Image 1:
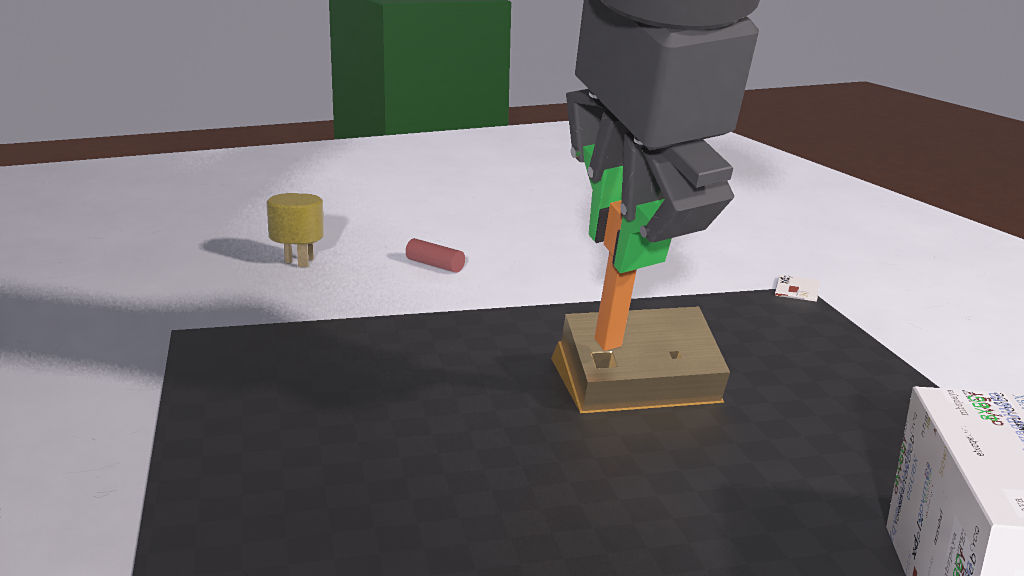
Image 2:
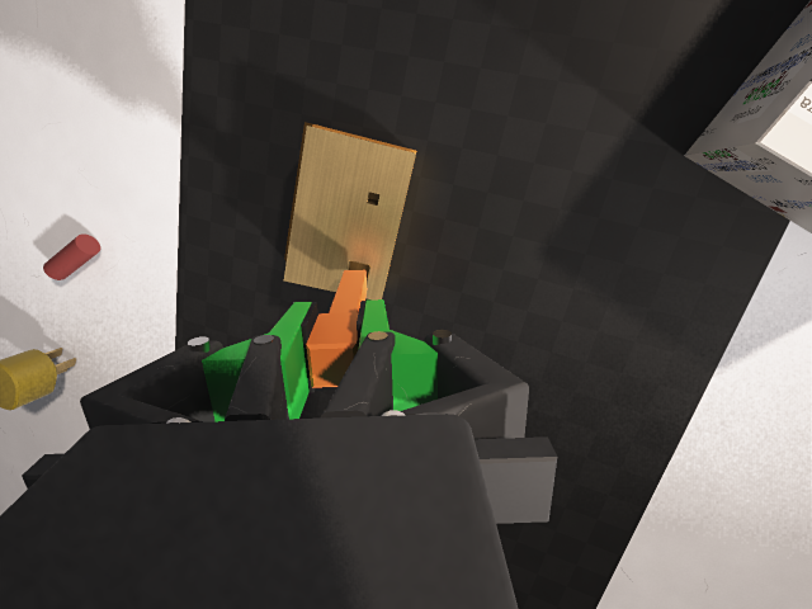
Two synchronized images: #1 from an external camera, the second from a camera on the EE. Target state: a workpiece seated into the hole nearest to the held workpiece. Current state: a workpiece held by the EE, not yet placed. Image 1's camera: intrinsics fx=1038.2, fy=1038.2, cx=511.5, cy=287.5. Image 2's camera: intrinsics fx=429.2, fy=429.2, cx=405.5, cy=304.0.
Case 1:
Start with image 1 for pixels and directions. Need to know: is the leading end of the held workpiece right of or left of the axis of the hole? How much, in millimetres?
0.0 mm

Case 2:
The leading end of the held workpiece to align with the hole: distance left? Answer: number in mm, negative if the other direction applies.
0.0

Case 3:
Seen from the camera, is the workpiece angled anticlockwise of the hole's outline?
Yes

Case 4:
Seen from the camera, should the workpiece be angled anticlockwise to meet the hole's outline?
No
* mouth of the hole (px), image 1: x=604, y=359
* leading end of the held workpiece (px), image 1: x=607, y=342
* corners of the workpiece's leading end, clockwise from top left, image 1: x=593, y=337, x=611, y=332, x=622, y=346, x=603, y=351
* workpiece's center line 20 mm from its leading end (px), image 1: x=614, y=309
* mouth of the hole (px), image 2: x=357, y=273
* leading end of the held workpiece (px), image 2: x=355, y=280
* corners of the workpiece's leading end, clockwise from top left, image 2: x=343, y=270, x=365, y=269, x=367, y=290, x=345, y=291
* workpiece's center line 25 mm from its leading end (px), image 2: x=350, y=301
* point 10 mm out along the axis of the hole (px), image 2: x=355, y=279
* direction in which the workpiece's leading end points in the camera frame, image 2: [-0.03, -0.36, 0.93]
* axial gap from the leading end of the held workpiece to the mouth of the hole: 10.9 mm
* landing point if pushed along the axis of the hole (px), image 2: x=357, y=273
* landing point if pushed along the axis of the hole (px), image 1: x=604, y=359
